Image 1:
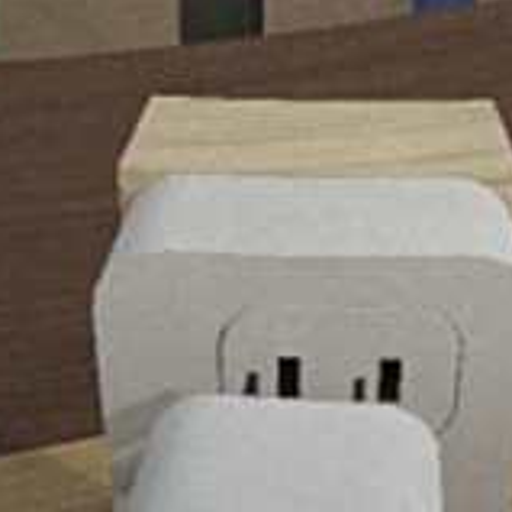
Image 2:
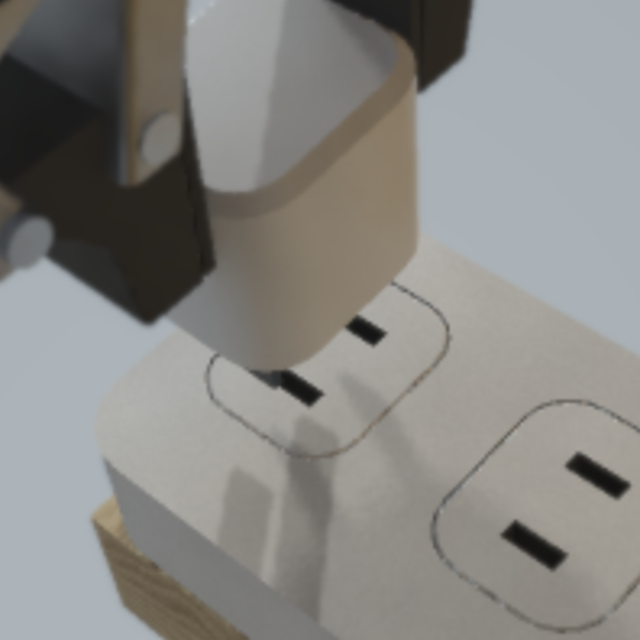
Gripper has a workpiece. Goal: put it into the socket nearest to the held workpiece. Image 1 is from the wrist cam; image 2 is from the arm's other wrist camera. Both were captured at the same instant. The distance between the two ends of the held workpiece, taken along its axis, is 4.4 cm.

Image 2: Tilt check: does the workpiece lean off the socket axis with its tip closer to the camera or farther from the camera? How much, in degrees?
farther, 2°
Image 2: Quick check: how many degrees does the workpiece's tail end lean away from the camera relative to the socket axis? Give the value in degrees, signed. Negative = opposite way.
-2
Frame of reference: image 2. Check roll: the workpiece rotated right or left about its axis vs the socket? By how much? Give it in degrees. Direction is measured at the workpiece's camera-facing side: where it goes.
0°
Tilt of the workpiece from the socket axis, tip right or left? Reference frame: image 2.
right
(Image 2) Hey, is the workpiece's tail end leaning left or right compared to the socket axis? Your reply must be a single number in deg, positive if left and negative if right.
2
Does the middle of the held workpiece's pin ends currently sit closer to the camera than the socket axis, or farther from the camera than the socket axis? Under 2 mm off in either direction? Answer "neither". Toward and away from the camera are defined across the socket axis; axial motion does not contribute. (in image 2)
neither
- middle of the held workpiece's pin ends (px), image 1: [306, 392]
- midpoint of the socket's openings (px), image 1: [339, 381]
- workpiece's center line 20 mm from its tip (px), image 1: [291, 503]
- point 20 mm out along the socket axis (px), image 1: [339, 485]
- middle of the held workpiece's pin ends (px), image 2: [293, 343]
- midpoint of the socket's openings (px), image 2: [327, 355]
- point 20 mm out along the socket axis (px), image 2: [319, 250]
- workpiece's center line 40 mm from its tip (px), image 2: [256, 109]
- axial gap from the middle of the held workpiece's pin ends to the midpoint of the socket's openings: 4.9 mm
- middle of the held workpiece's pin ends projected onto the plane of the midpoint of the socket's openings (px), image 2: [296, 367]
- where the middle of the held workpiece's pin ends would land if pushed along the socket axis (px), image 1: [307, 369]
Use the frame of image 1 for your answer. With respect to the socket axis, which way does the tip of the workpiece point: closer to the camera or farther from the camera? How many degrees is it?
closer, 1°
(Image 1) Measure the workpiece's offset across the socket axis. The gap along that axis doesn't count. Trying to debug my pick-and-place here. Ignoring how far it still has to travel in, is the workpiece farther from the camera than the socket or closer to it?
Closer
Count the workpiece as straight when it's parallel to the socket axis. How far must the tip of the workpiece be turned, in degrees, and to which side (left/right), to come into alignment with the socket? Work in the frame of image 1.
3 degrees, left
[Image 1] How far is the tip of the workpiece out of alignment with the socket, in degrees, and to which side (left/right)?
3 degrees, right
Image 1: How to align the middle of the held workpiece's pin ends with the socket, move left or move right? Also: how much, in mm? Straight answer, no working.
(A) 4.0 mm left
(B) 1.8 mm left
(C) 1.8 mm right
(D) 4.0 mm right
D
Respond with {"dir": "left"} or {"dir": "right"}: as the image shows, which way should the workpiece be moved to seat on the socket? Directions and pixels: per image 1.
{"dir": "right"}
